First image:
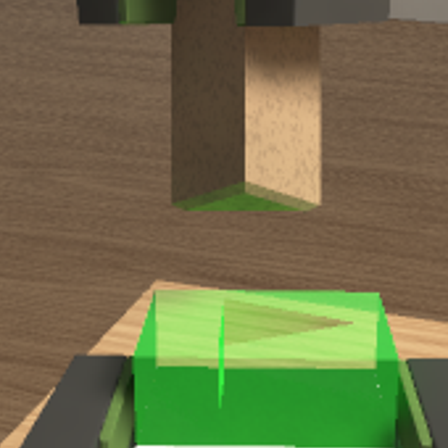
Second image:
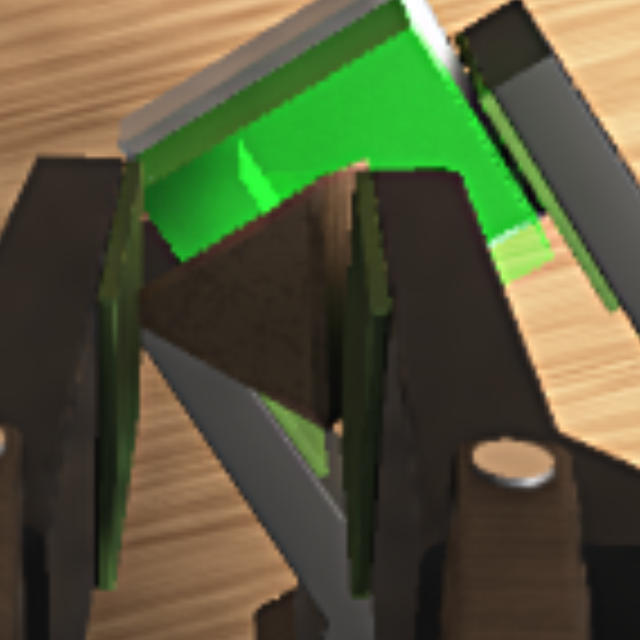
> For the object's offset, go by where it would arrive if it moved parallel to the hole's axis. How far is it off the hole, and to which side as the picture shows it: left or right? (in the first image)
3.0 mm to the left
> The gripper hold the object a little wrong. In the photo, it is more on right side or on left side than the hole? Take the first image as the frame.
Left side
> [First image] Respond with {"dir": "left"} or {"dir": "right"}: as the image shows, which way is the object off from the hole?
{"dir": "left"}
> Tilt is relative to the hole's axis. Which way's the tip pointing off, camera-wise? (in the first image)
Toward the camera.
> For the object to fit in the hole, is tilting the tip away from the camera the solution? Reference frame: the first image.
Yes
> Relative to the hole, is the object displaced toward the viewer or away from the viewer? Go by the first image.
Away from the viewer
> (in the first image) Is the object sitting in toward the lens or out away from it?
out
